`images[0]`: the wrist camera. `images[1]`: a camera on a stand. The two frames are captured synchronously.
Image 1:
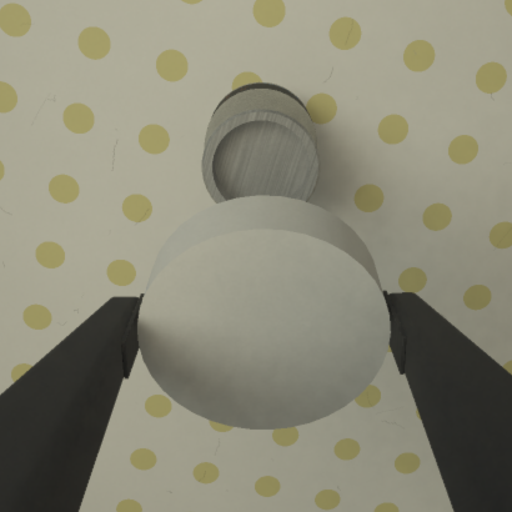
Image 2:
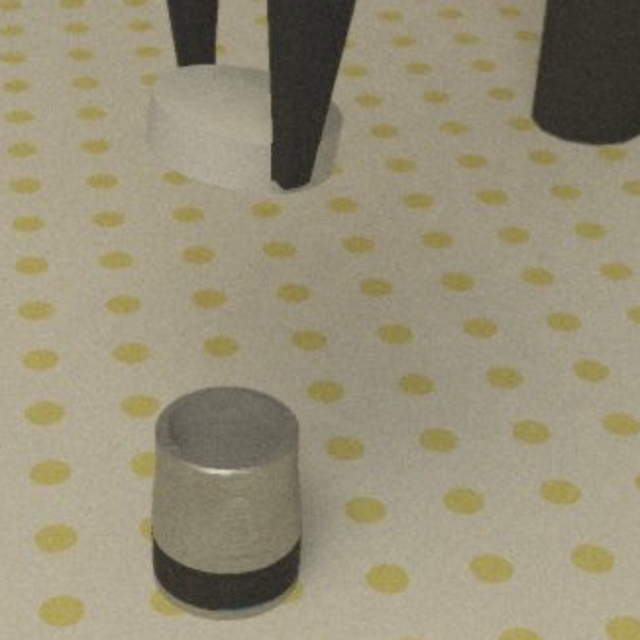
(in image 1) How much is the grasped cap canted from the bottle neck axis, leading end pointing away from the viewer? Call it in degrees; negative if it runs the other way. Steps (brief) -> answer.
Leading end at x=264, y=296
10 mm back along its center line: x=264, y=326
If it were straight, that would be at x=264, y=319
The difference has a component of 6.6 px away from the viewer
At about 4.35 px/mm, that's 6.6 / 4.35 = 1.5 mm
Its tail end leans asin(1.5 / 10) = 9° that way, so its leading end points toward the viewer
Answer: -9
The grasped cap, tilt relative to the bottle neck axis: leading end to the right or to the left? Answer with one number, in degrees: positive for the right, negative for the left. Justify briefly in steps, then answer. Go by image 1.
Leading end at x=264, y=296
10 mm back along its center line: x=264, y=326
If it were straight, that would be at x=264, y=319
The difference has a component of 0.5 px to the left
At about 4.88 px/mm, that's 0.5 / 4.88 = 0.1 mm
Its tail end leans asin(0.1 / 10) = 1° that way, so its leading end points to the right
Answer: 1
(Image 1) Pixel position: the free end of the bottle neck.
x=261, y=168
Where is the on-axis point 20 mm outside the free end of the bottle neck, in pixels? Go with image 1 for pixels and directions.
x=261, y=184
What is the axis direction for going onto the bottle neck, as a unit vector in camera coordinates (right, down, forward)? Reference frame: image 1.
[-0.03, -0.27, 0.96]
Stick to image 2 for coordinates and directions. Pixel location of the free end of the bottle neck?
x=227, y=426
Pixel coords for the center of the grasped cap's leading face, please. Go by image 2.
x=240, y=151
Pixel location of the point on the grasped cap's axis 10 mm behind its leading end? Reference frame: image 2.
x=246, y=116
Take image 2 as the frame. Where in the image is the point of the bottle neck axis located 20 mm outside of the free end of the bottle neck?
x=227, y=372
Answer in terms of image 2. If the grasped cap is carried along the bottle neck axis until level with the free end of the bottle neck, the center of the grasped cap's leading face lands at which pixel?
x=237, y=422
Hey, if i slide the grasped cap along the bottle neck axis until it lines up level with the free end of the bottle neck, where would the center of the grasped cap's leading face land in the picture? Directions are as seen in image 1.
x=263, y=177
